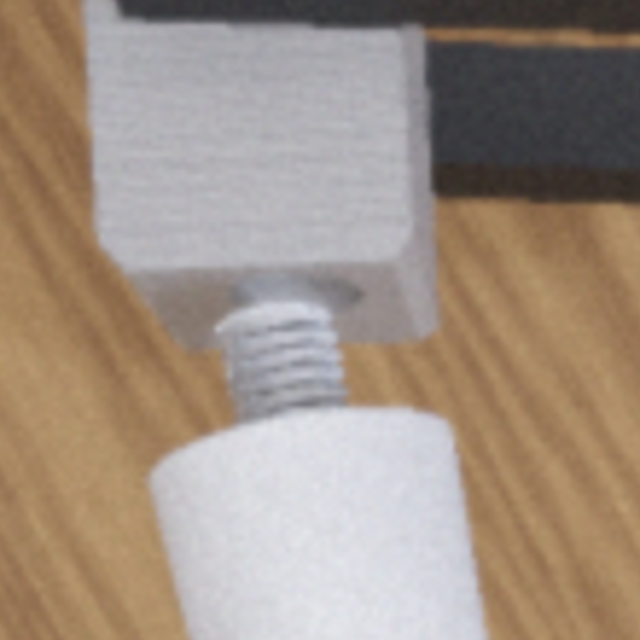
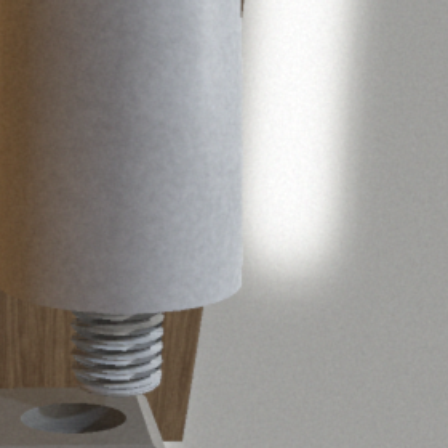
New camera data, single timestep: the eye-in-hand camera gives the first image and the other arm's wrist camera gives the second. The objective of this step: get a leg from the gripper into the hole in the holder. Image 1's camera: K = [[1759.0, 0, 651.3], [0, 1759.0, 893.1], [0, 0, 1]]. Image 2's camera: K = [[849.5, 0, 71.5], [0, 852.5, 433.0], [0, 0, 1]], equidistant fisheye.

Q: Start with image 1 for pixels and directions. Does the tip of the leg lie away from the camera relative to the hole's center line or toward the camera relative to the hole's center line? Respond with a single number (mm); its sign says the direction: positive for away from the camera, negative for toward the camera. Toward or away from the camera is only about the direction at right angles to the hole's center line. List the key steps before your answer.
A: Image 1: tip at (273, 321), hole at (296, 295)
Image 2: tip at (116, 380), hole at (73, 417)
Let g be the gap along the axis, d the offset away from image 1's camera, and s the offset to the right in image 1
s ≈ -2.0 mm
In image 1 it looks 2.1 mm out along the axis: 0.95 g + 0.32 d = 2.1
In image 2 it looks 4.7 mm across the axis (right is positive): -0.99 d - 0.14 s = 4.7
Solving: g = 3.7 mm, d = -4.5 mm
Answer: -4.5
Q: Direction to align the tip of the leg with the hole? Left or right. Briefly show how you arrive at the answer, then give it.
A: Tip at (273, 321), hole at (296, 295)
Gap along the axis ≈ 3.7 mm
Pushed straight in, it lands at (271, 277)
Its miss has a component of 24.3 px left
Scale that way ≈ 11.9 px/mm
Offset = 24.3 / 11.9 = 2.0 mm
Answer: Right
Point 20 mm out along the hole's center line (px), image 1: (309, 525)
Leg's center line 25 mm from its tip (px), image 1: (335, 612)
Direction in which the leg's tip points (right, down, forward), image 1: [-0.21, -0.98, -0.01]
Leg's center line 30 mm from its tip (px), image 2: (119, 97)
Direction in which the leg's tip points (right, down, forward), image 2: [0.01, 0.90, 0.45]
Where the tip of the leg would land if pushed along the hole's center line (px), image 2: (116, 413)
